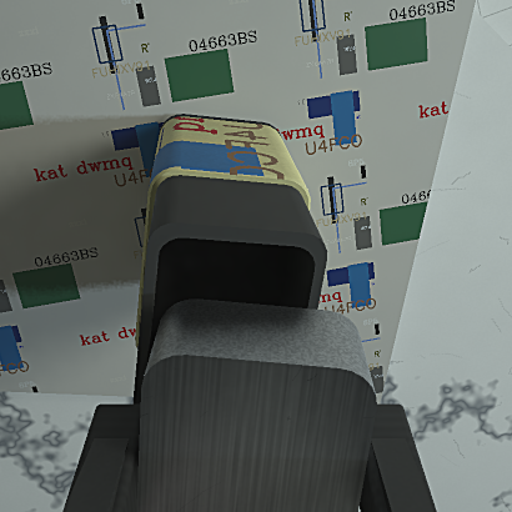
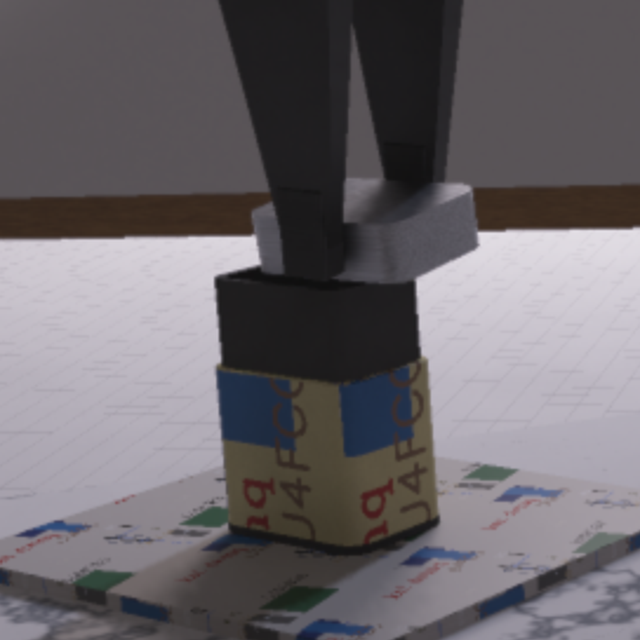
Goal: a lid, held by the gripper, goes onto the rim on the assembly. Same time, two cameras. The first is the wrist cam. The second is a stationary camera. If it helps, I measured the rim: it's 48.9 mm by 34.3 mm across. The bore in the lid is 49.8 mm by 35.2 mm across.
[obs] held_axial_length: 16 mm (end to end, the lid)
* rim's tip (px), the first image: (226, 340)
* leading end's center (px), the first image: (250, 419)
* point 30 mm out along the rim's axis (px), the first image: (237, 468)
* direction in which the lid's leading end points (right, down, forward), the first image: [0.02, -0.28, 0.96]
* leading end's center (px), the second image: (370, 258)
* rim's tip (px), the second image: (314, 273)
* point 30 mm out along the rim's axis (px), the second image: (305, 164)
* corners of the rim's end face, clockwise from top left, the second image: (205, 277), (294, 256), (423, 268), (335, 291)
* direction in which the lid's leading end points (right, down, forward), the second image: [0.12, 0.94, 0.31]
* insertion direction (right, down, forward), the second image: [0.05, 0.97, 0.22]
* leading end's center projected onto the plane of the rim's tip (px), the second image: (371, 273)
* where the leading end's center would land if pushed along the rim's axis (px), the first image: (249, 404)
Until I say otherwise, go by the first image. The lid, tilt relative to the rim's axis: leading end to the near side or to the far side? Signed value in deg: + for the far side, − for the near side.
1
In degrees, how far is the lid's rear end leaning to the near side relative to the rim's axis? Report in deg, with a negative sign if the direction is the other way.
1
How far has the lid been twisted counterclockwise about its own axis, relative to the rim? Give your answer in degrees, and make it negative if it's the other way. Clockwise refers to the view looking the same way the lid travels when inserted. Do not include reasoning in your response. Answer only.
3
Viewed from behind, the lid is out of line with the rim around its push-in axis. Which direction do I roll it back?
Clockwise
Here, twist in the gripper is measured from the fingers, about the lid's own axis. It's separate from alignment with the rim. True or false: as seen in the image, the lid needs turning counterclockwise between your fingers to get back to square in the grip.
True
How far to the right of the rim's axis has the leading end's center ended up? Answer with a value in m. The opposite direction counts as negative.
0.0031
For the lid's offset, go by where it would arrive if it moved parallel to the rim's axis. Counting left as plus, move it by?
3.1 mm
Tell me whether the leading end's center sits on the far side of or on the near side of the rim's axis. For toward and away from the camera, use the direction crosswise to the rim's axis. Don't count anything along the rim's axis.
far side
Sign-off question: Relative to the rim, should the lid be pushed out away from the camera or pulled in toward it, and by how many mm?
In toward the camera, 16.2 mm
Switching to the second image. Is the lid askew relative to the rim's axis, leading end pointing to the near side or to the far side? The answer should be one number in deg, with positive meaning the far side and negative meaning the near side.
5
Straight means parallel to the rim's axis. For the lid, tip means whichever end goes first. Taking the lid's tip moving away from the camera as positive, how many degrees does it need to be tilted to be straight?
-5°
